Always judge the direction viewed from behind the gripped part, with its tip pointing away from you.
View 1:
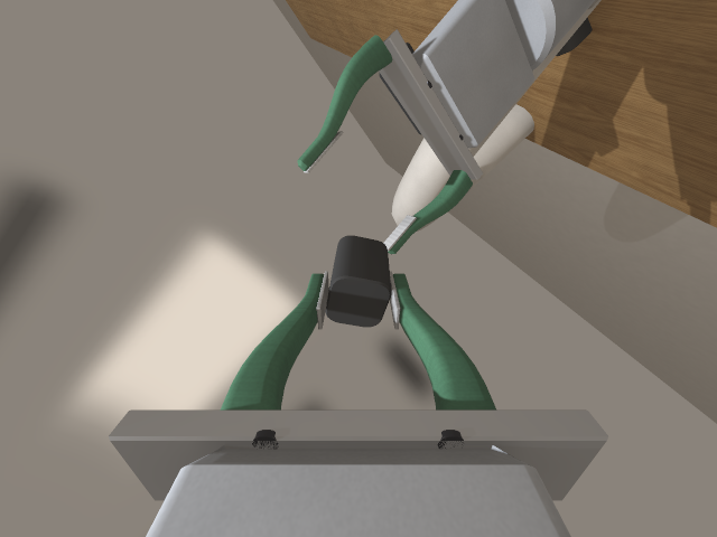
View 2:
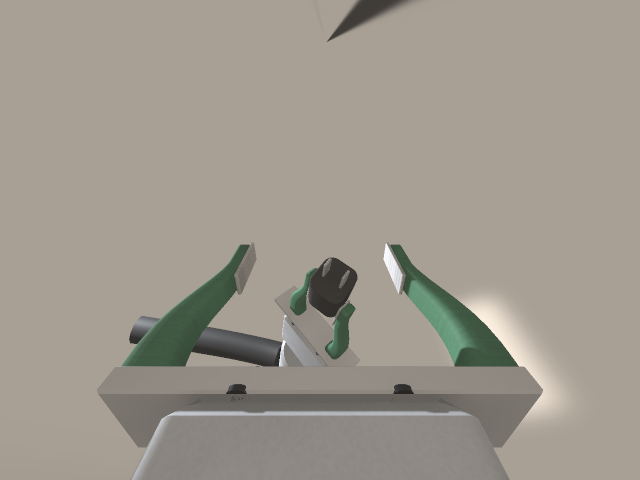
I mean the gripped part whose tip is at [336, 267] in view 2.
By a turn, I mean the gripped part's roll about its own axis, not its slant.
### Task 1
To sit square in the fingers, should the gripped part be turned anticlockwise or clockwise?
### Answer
Anticlockwise
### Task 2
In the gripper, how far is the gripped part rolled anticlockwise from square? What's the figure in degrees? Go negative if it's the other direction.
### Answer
-12
